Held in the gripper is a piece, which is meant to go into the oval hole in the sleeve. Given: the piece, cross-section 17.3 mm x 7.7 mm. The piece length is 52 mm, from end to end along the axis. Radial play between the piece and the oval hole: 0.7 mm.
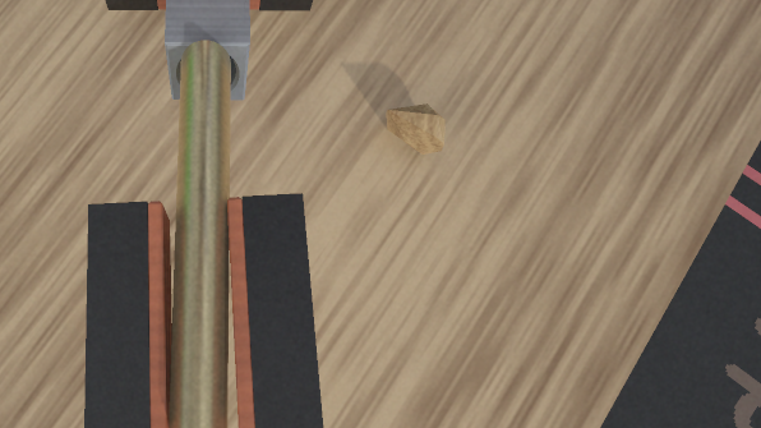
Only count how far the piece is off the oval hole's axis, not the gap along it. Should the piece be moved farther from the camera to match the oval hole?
Yes
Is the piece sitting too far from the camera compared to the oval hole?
No
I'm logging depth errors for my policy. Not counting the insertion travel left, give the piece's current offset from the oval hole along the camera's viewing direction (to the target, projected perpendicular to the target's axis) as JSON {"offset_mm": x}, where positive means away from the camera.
{"offset_mm": -4.5}
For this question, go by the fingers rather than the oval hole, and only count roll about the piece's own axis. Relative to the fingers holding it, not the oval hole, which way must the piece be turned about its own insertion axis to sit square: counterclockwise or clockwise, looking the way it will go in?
Counterclockwise
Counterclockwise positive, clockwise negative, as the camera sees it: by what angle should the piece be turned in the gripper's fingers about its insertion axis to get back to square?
3°
